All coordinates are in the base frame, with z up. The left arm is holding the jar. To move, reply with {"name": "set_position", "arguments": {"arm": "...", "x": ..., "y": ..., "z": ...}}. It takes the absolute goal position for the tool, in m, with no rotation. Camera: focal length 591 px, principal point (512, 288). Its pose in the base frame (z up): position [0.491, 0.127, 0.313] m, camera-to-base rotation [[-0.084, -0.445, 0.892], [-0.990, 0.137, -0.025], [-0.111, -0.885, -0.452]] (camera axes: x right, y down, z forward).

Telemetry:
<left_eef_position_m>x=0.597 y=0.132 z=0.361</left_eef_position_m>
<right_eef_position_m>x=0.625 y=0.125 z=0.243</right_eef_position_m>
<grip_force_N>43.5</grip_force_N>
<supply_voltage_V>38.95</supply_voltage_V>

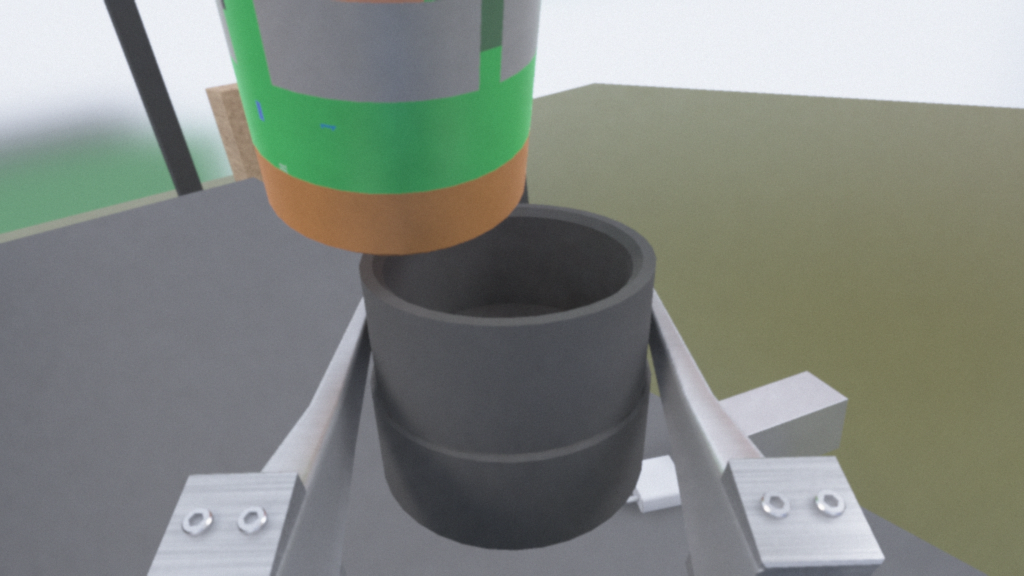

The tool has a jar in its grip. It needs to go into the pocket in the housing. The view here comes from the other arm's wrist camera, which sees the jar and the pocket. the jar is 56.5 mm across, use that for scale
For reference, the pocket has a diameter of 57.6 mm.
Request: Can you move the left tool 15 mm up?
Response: {"name": "set_position", "arguments": {"arm": "left", "x": 0.597, "y": 0.132, "z": 0.376}}
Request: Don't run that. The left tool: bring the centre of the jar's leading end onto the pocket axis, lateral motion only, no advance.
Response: {"name": "set_position", "arguments": {"arm": "left", "x": 0.590, "y": 0.109, "z": 0.359}}
